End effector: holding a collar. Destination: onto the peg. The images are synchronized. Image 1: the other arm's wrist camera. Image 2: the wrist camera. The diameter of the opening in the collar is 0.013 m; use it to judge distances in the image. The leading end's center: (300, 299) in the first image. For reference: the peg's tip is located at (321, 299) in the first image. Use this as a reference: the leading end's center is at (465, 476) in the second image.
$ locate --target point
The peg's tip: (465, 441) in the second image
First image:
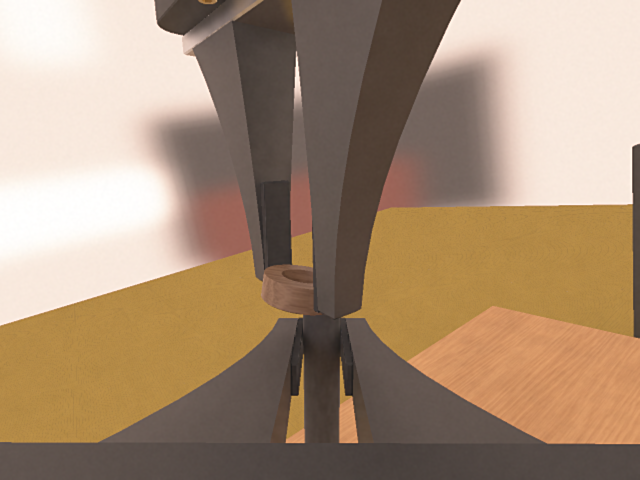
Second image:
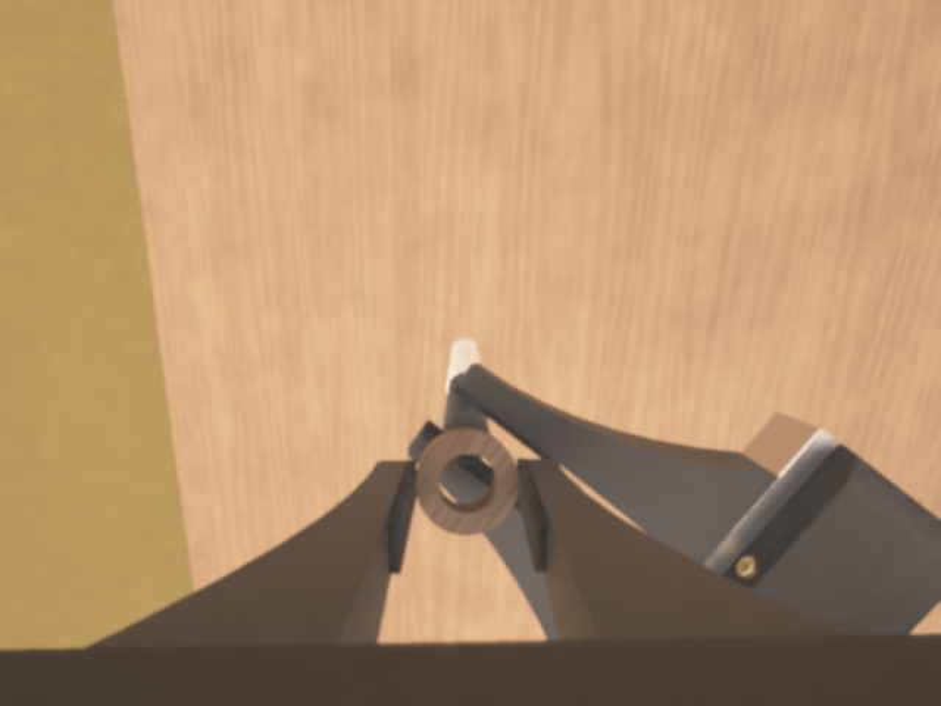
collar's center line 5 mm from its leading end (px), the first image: (302, 283)
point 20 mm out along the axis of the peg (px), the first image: (321, 235)
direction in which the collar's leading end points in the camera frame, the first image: [-0.15, 0.97, 0.18]
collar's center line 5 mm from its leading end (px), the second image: (467, 481)
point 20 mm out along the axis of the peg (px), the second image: (466, 472)
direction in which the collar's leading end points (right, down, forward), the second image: [-0.07, 0.01, 1.00]
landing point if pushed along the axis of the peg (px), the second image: (465, 473)
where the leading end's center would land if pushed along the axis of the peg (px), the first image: (300, 305)
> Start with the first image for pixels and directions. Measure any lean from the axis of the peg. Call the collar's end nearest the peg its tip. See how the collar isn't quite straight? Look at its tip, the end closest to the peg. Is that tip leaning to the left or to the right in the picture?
Left
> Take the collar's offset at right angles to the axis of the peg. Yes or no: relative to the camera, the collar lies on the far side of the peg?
No
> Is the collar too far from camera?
No
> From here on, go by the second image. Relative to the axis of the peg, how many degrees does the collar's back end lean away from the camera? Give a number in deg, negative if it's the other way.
-9
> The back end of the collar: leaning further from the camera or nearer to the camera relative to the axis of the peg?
nearer
